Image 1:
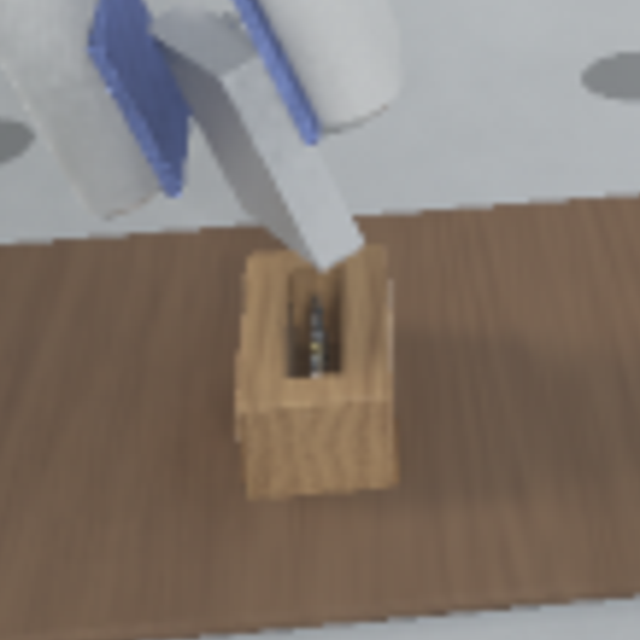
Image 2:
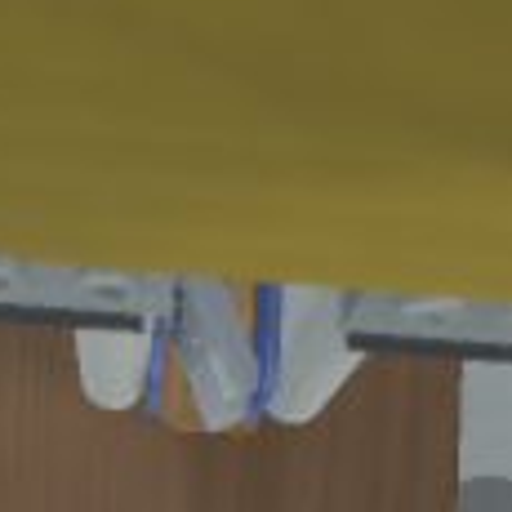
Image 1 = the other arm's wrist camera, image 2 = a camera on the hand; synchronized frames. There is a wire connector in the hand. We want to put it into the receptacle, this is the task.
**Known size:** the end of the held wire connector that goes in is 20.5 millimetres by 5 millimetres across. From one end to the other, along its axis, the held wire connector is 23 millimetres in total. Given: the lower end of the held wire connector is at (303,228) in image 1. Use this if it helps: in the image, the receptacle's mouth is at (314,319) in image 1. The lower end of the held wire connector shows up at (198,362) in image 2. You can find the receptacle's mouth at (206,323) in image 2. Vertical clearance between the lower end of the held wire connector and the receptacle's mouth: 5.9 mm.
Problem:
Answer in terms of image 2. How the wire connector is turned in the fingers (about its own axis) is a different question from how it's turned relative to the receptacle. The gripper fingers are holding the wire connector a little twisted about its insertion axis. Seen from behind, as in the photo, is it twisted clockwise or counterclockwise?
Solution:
Counterclockwise
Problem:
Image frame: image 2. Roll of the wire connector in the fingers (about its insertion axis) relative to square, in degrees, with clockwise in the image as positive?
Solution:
-25°
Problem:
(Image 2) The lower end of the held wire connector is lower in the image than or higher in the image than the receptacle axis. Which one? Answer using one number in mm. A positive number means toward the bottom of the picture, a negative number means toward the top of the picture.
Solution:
7.9
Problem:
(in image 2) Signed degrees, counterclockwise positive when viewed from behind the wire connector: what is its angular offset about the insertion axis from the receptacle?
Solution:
+25
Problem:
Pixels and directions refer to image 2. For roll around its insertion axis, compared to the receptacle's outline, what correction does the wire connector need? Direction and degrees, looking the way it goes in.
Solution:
Clockwise 25°
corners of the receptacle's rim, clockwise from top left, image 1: (288,269), (343,265), (343,373), (284,378)
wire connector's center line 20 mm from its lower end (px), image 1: (215,60)
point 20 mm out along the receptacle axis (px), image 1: (294,134)
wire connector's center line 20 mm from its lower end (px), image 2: (211,317)
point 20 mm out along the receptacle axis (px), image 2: (171,275)
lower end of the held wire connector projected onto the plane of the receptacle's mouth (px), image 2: (207,373)
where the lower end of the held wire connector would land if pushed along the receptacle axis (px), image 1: (308,280)
